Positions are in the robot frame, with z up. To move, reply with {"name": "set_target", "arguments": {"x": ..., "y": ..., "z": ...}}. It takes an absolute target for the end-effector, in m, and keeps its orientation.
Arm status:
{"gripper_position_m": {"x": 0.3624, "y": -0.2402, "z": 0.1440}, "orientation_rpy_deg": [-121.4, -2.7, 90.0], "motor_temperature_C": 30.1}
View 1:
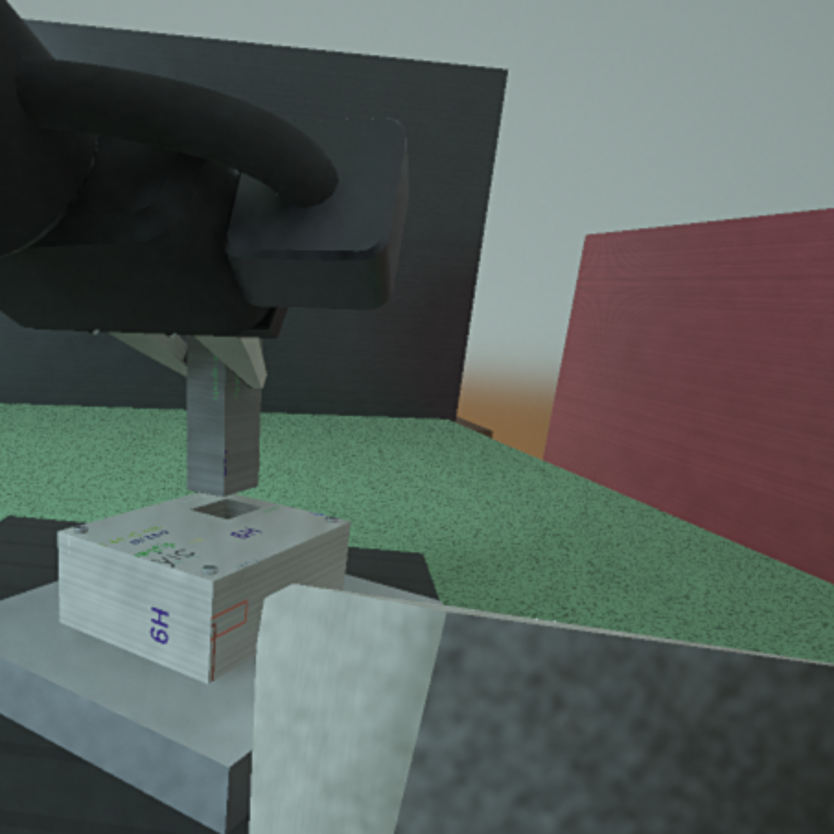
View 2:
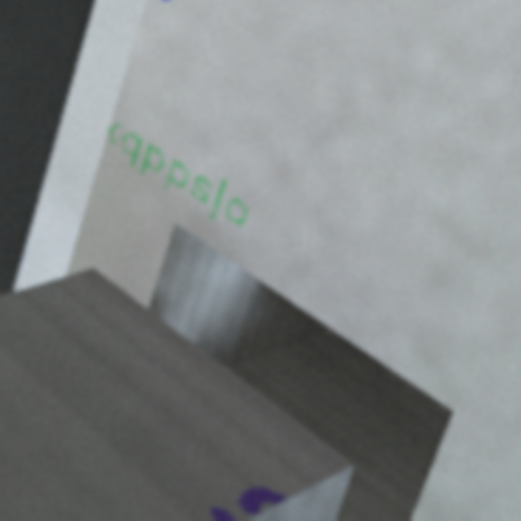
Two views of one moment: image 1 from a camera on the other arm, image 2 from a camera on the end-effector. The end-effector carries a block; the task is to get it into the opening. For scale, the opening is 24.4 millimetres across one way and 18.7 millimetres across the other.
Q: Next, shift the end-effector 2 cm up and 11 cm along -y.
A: {"name": "set_target", "arguments": {"x": 0.3624, "y": -0.3502, "z": 0.1640}}
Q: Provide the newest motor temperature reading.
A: 30.1 C
